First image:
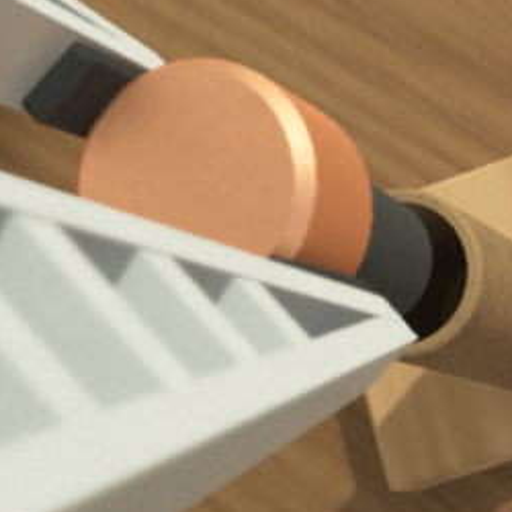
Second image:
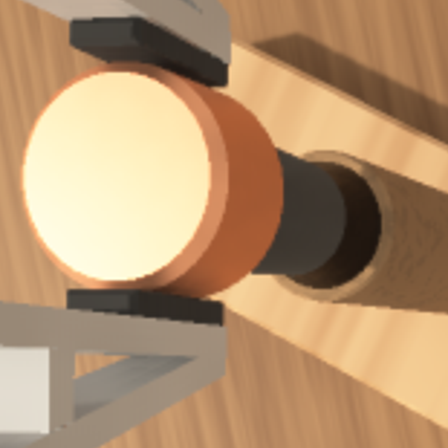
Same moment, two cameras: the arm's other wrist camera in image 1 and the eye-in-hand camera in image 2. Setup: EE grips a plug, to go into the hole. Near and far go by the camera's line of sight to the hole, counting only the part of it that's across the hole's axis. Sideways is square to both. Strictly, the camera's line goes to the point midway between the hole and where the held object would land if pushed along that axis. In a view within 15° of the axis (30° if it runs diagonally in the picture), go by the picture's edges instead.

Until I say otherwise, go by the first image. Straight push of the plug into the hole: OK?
Yes. It's lined up and straight, so push it straight in.
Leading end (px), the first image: (369, 260)
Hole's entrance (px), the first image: (398, 273)
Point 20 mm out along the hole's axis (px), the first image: (298, 232)
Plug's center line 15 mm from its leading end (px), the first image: (288, 227)
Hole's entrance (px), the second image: (321, 225)
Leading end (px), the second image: (291, 217)
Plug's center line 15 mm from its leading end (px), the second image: (213, 199)
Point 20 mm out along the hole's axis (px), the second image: (224, 201)
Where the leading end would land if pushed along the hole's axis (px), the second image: (321, 224)
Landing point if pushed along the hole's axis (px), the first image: (400, 273)
